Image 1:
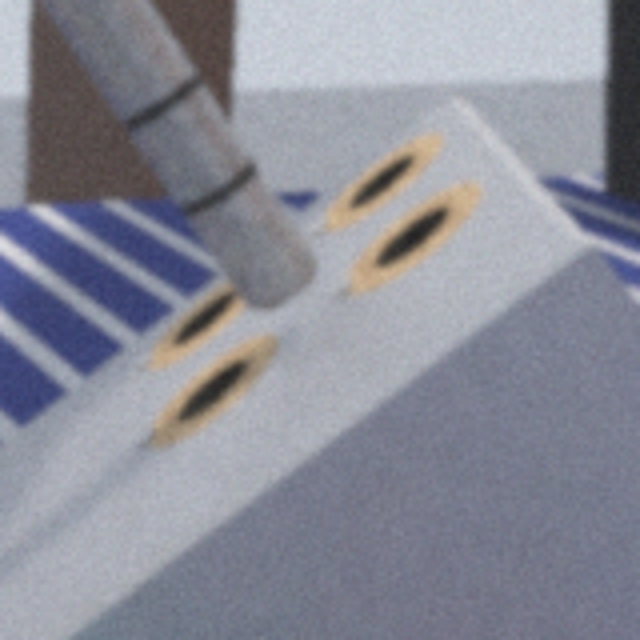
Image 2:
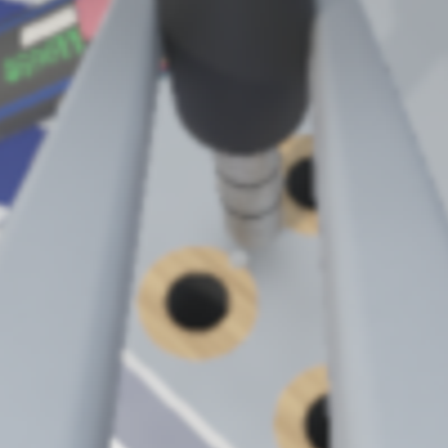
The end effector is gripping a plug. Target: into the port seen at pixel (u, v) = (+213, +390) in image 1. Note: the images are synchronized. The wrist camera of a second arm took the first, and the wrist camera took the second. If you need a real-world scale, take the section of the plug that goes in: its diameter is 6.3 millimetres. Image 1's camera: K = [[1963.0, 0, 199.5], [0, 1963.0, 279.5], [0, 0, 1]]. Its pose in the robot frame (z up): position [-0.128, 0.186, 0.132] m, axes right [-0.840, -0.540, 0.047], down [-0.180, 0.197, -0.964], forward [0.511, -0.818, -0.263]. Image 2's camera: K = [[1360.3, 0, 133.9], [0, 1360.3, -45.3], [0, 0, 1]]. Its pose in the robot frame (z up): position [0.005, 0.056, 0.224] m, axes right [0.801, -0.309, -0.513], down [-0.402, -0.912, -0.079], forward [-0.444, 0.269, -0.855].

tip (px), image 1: x=288, y=293
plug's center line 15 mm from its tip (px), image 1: x=176, y=124
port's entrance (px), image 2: x=315, y=183
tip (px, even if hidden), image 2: x=253, y=223
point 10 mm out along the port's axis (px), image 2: x=319, y=136
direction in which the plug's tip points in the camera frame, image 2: [0.11, 0.54, 0.84]
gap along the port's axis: 2.6 mm
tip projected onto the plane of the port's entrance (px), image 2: x=253, y=234
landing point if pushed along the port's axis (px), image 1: x=310, y=320
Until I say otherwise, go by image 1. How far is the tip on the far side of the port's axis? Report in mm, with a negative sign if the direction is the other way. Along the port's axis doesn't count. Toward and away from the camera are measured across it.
-2.2
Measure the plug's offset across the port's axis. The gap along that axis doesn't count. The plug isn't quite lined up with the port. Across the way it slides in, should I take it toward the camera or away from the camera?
away
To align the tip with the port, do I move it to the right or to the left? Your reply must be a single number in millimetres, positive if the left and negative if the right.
+8.9
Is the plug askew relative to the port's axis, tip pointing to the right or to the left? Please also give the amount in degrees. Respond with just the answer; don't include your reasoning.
left, 6 deg
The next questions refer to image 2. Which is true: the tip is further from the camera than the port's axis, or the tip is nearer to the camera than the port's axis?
nearer
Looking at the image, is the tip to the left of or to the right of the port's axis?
left
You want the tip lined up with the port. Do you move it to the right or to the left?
right
